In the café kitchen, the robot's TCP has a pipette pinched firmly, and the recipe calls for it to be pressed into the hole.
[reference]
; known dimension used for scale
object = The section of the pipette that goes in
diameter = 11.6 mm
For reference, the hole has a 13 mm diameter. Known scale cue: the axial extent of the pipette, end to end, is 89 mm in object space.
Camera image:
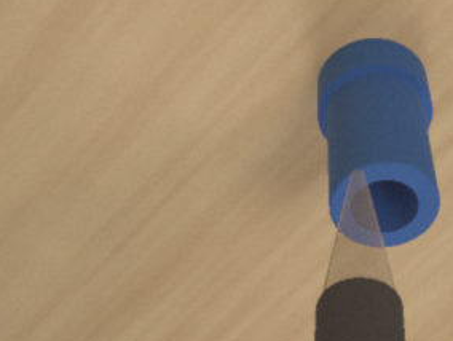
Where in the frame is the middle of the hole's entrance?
(384, 206)

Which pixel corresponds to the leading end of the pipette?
(357, 174)

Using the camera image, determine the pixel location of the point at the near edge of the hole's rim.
(382, 180)

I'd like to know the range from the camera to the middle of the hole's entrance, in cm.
18.4 cm

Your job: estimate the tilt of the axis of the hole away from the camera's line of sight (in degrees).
40 degrees

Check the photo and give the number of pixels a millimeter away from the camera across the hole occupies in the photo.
4.0

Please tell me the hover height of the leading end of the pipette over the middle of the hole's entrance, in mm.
10.7 mm

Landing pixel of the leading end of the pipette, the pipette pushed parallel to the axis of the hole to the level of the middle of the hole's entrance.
(355, 138)

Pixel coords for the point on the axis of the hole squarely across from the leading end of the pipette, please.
(388, 245)

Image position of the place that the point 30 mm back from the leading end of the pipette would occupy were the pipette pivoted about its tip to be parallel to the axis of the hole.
(366, 304)

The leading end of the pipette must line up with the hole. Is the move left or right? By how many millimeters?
right, 4.4 mm

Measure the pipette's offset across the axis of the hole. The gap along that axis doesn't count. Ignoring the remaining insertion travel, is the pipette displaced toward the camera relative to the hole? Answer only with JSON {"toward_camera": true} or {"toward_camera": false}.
{"toward_camera": true}

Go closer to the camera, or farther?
Farther.
